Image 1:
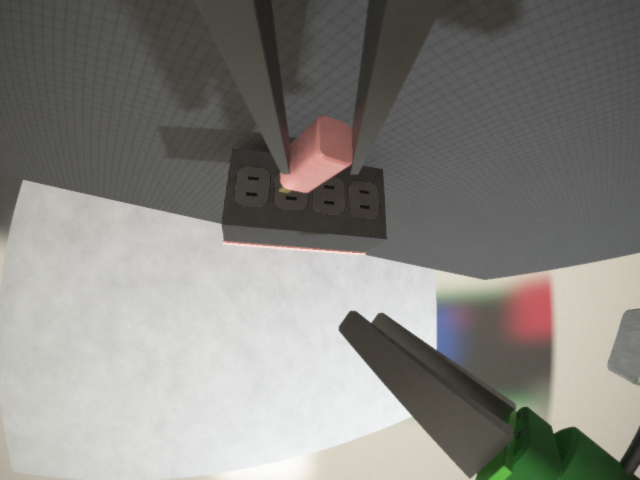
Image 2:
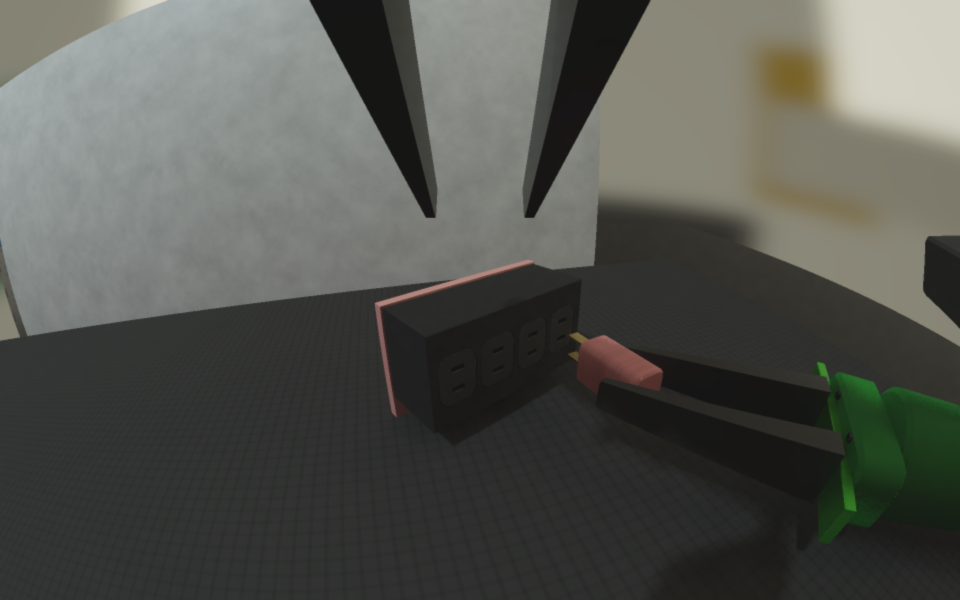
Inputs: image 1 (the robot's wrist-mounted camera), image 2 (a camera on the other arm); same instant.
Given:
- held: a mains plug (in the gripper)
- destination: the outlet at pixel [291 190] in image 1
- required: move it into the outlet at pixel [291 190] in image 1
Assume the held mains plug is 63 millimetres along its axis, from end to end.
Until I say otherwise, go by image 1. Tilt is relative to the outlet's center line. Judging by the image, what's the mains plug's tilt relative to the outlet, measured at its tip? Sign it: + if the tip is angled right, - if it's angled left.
-15.6°
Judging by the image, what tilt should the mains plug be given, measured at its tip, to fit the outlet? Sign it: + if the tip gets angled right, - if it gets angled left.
15.6°
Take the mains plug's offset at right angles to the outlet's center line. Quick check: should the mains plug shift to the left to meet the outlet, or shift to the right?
It should shift to the right.
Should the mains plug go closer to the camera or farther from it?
Farther
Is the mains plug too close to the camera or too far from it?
Too close
